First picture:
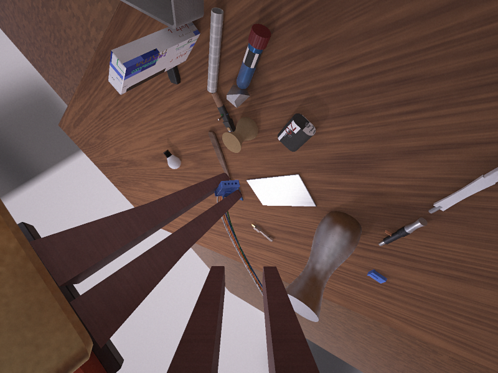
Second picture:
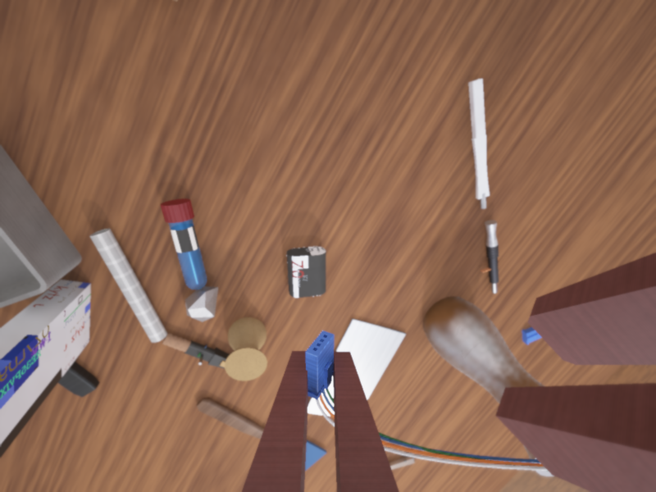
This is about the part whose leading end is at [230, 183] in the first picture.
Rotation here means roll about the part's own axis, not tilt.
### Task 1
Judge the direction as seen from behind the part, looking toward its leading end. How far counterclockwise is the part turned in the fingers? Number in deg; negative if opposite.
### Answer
+28
